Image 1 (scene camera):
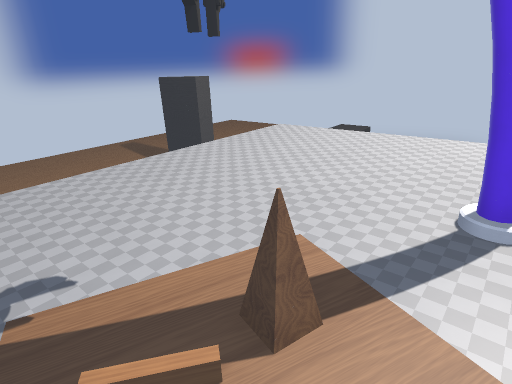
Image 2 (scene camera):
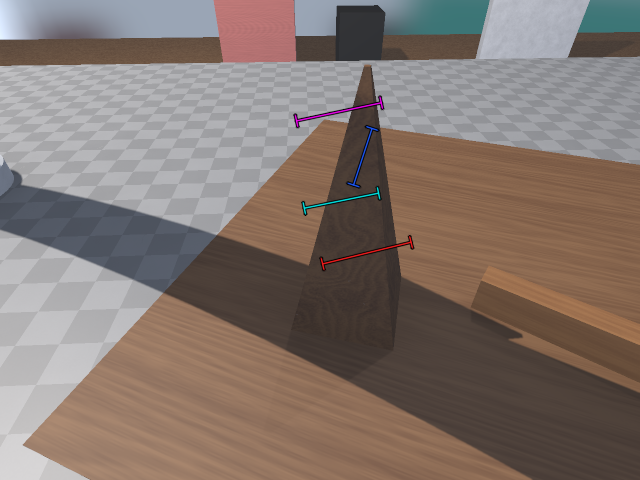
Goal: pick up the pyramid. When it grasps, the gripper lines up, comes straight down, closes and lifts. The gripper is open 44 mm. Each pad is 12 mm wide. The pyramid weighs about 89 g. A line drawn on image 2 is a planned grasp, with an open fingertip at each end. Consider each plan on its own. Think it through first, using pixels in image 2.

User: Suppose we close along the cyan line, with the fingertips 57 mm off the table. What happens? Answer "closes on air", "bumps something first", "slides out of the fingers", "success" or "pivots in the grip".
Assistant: Open fingertips: (304, 208) and (378, 193)
Way in: clear.
The fingers overlap it by 18 mm from their tips.
They meet a corner or a slope.
That's too steep for friction to hold.
Answer: slides out of the fingers

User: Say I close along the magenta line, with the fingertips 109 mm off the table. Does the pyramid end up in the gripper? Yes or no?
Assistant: Open fingertips: (296, 120) and (381, 102)
Way in: clear.
Between the pads: nothing. They close 4 mm to the side of it.
Answer: No
